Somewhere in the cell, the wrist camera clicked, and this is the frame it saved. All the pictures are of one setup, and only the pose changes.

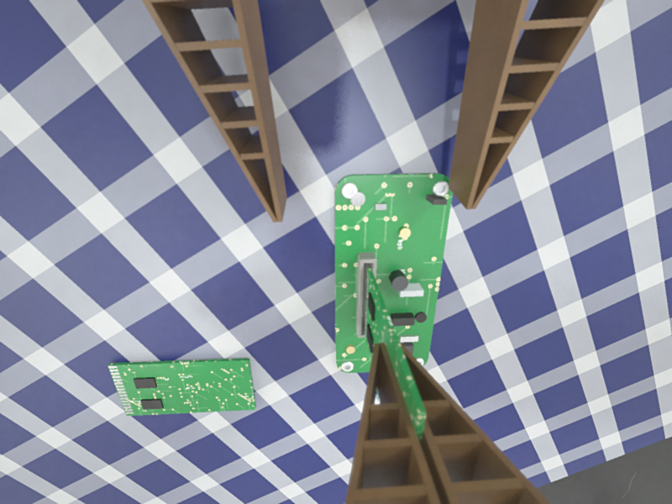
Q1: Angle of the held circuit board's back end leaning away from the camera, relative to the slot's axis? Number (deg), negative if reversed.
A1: 0
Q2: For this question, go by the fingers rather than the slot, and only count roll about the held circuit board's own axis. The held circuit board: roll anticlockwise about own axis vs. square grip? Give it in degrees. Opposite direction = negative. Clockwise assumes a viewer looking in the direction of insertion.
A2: 0
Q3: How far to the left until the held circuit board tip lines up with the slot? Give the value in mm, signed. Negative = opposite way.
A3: 0.0

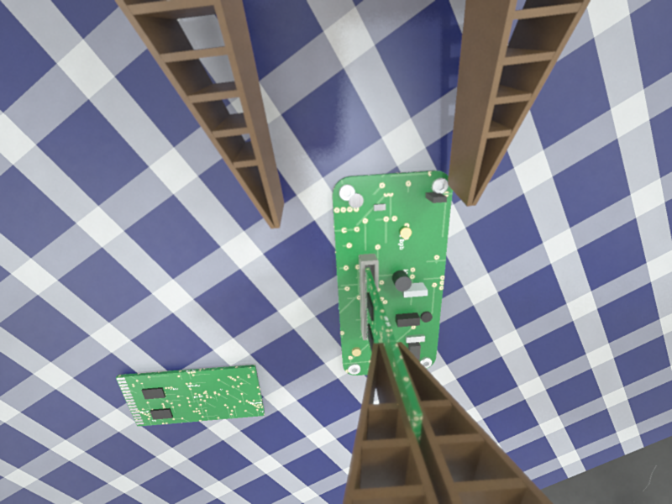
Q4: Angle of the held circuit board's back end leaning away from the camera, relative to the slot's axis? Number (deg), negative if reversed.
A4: 0
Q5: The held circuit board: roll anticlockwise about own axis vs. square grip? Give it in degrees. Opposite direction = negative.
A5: 3
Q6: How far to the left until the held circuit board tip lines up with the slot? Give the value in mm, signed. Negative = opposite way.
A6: -1.1
